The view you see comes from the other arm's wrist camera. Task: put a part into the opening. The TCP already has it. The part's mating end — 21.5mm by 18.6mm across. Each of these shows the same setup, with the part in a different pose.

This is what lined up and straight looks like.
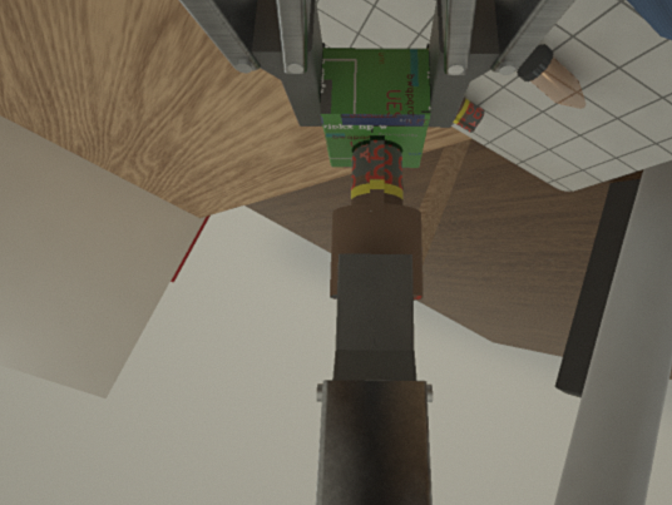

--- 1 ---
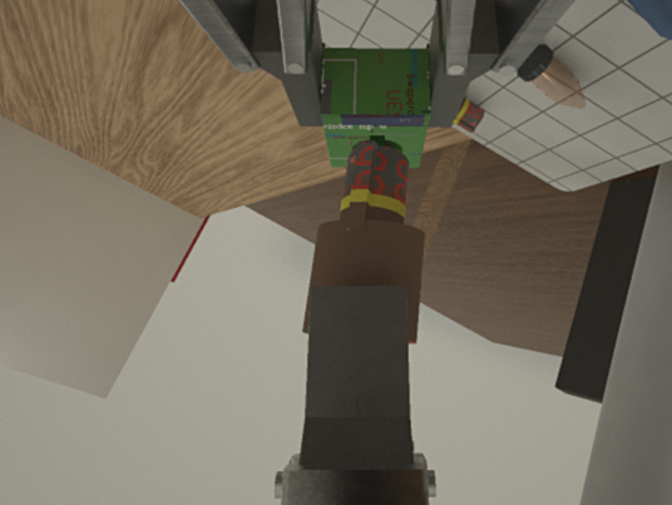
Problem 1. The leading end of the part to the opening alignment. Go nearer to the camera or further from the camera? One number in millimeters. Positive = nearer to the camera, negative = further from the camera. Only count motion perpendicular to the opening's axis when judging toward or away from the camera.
-30

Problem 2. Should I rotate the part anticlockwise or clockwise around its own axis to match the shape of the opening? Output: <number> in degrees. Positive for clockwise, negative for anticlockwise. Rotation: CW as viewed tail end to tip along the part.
18

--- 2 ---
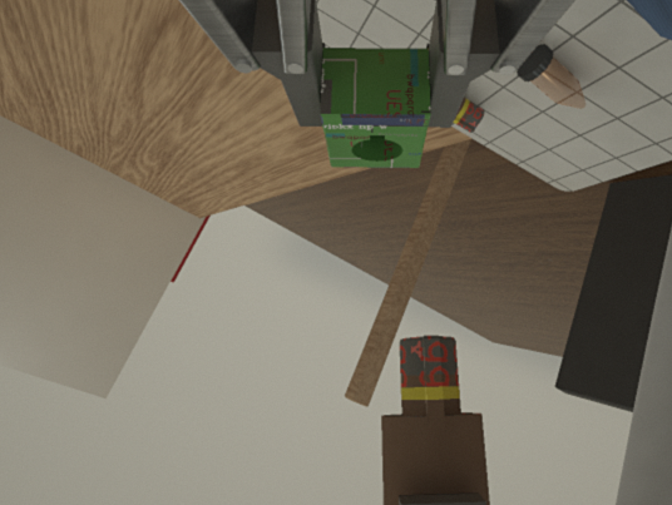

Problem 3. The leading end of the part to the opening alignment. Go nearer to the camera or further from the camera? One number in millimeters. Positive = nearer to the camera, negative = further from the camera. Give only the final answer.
1

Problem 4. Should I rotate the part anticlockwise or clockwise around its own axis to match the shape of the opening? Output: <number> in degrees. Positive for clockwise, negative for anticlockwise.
0

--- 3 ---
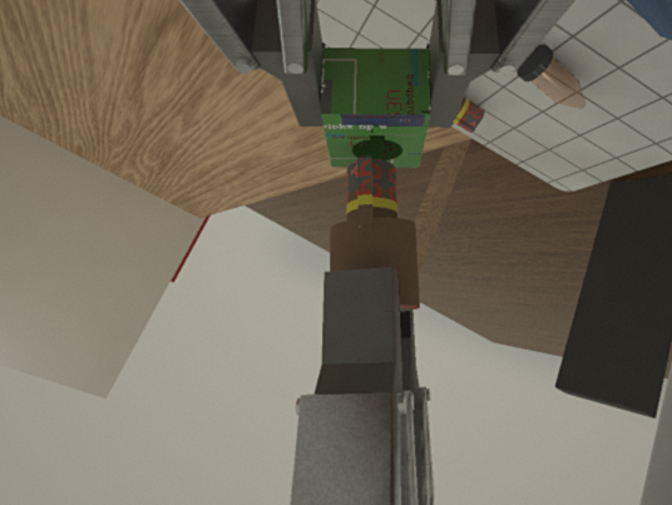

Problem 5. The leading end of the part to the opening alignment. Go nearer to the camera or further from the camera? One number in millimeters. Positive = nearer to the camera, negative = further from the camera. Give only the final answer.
6

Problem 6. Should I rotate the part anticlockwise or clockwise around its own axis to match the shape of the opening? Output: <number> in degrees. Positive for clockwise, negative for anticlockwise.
12

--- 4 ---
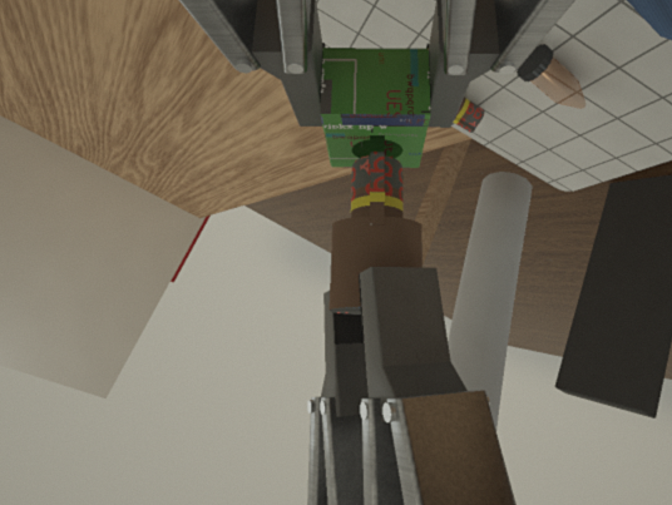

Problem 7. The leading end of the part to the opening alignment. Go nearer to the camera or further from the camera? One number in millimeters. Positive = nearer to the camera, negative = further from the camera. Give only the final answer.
0

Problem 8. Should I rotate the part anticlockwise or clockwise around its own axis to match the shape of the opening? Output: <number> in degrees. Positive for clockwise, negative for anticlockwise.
0

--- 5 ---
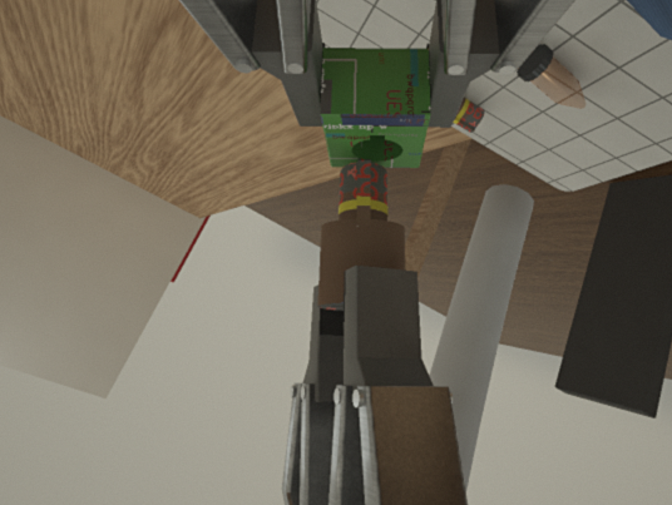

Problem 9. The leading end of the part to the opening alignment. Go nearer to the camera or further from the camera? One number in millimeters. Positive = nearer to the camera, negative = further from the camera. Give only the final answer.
12

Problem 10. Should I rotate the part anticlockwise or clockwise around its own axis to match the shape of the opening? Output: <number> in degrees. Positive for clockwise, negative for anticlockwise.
-2

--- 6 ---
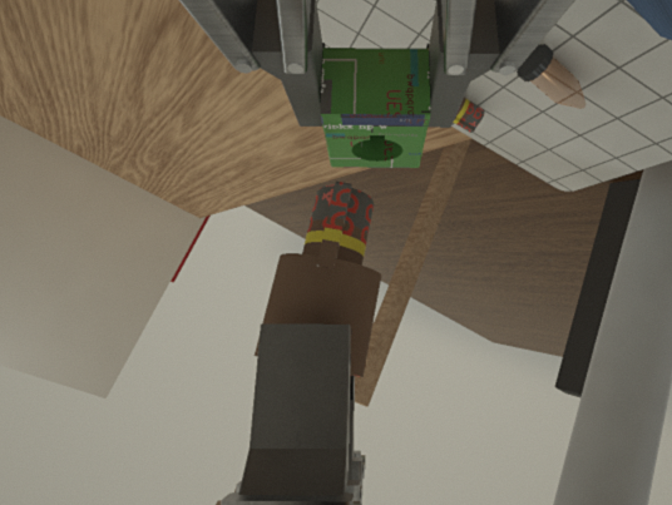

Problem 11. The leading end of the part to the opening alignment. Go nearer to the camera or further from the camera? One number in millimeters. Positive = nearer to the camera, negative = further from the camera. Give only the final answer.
-18

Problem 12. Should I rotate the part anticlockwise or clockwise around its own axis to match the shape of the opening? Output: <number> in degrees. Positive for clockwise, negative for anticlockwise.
0

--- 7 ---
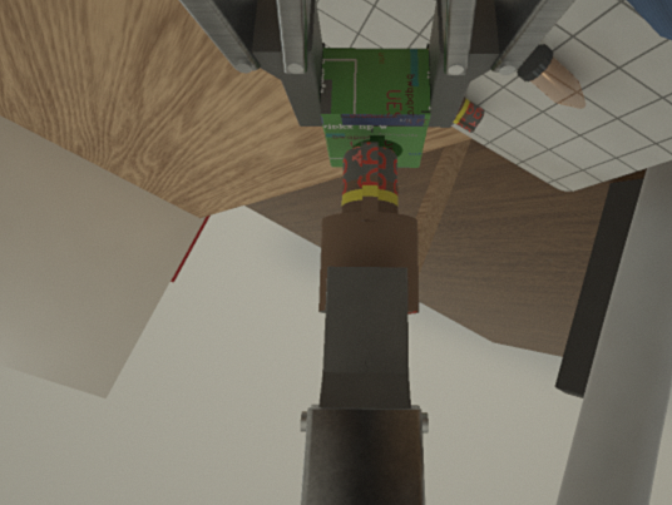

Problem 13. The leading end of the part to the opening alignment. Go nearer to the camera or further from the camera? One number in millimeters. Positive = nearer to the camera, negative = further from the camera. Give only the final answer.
-12

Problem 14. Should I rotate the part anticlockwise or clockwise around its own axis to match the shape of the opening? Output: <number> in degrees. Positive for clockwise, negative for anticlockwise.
-1
